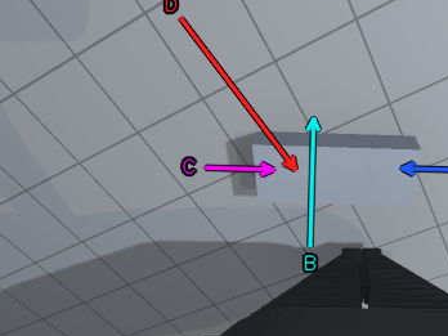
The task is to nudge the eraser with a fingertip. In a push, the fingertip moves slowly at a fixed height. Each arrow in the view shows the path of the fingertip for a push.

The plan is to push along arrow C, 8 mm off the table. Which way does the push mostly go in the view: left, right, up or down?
right

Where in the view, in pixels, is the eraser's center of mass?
(336, 169)

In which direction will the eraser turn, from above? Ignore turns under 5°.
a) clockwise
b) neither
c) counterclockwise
b
